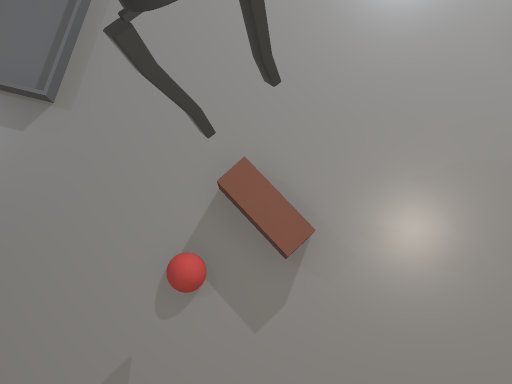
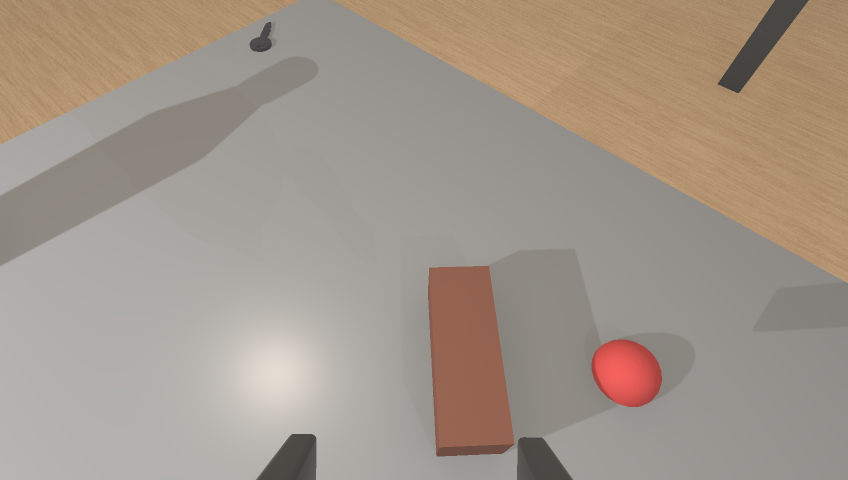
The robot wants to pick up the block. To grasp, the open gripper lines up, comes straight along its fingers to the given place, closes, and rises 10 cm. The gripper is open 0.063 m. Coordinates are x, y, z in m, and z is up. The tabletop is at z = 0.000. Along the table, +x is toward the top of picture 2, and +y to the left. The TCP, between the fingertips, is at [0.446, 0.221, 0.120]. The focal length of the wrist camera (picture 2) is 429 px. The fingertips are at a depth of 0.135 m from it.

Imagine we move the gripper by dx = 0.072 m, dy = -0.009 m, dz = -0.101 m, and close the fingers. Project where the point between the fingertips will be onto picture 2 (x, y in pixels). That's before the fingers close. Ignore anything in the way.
[433, 349]

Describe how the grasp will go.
A finger hits the block on the way in.
